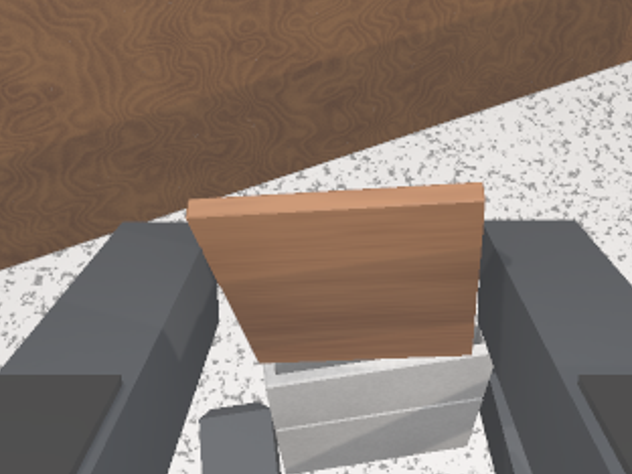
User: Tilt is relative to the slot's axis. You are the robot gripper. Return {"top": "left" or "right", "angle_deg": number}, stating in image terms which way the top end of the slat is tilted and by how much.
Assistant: {"top": "left", "angle_deg": 5}
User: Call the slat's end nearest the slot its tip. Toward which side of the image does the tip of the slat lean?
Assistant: Right
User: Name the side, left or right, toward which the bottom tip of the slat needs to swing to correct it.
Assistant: left
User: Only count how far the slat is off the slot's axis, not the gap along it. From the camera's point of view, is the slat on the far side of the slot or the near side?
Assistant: The near side
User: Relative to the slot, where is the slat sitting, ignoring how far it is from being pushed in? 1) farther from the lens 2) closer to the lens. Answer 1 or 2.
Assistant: 2
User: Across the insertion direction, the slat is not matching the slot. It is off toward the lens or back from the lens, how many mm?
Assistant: Toward the lens, 2 mm.
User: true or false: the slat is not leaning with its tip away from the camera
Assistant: false
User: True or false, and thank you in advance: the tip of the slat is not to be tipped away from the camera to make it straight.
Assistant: True
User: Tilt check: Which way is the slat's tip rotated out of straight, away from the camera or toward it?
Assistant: The tip is rotated 3° away from the camera.
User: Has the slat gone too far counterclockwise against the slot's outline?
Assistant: No
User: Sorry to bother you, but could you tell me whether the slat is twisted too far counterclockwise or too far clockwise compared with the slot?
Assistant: Clockwise
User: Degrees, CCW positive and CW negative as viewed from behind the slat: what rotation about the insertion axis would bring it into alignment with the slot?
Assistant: 9°
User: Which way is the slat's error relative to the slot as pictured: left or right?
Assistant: Left
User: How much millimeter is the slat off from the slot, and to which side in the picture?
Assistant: 2 mm to the left
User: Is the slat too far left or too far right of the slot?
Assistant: left
